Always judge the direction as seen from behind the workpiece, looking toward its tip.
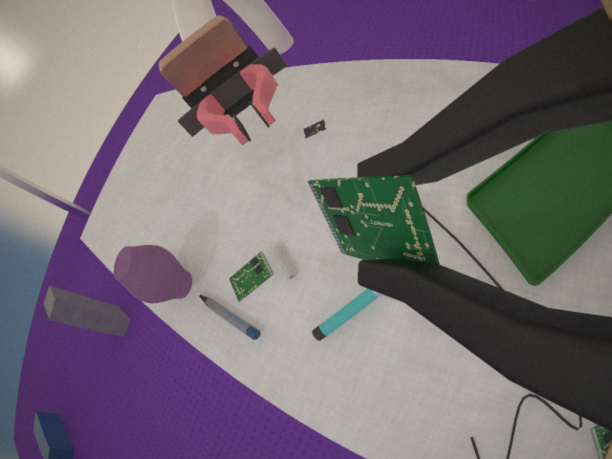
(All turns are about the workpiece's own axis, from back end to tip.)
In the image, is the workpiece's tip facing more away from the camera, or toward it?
Away
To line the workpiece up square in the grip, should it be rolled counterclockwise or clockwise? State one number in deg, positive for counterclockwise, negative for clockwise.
-32
